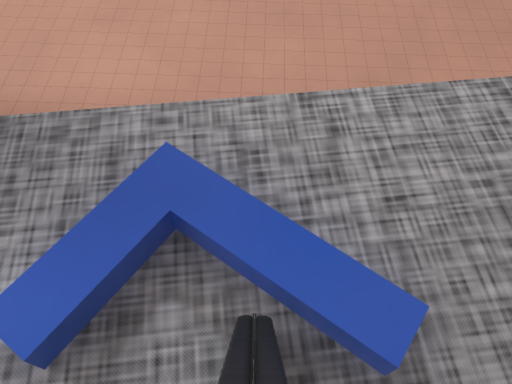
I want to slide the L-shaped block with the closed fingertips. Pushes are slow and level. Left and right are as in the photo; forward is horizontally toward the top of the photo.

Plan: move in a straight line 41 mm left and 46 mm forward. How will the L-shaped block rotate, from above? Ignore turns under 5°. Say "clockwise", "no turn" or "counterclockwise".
no turn
